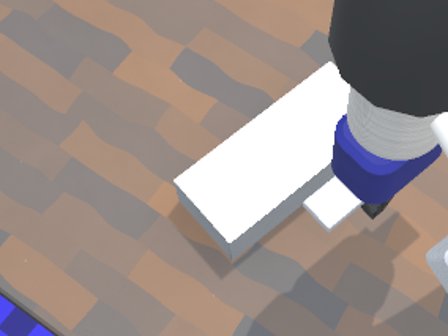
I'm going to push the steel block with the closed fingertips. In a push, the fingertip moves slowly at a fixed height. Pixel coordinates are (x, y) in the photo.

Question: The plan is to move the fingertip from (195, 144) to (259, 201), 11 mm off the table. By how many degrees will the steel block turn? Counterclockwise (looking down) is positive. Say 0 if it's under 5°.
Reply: 30
